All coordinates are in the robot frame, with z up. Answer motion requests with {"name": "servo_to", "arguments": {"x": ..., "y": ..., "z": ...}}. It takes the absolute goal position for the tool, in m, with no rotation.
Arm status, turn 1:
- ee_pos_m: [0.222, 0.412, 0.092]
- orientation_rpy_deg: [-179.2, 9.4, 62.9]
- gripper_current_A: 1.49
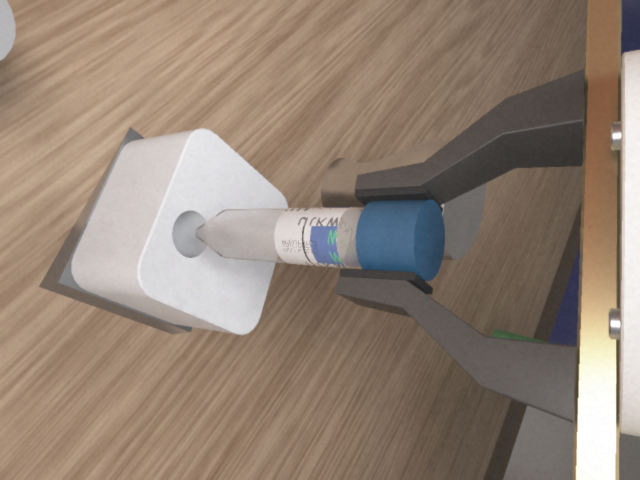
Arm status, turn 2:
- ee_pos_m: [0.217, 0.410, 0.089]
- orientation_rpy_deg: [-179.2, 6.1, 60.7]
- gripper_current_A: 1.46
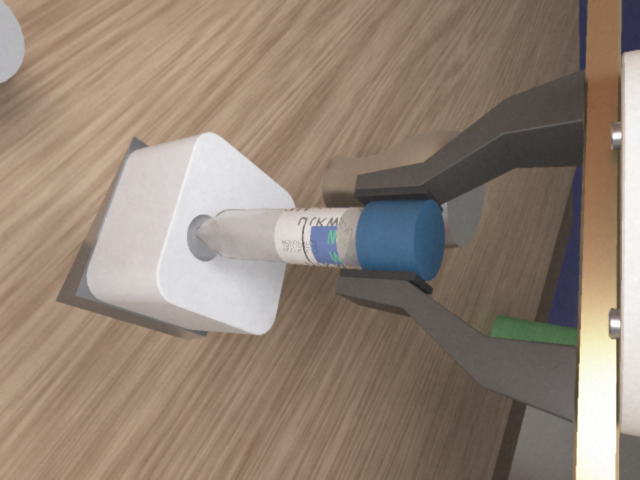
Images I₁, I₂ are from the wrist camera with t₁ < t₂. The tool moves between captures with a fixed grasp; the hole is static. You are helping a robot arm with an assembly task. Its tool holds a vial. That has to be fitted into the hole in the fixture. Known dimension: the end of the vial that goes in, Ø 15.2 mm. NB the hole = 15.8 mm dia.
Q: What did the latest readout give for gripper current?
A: 1.46 A

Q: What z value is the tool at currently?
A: 0.089 m

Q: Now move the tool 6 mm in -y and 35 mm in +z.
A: {"name": "servo_to", "arguments": {"x": 0.217, "y": 0.404, "z": 0.124}}

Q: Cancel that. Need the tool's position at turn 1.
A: [0.222, 0.412, 0.092]
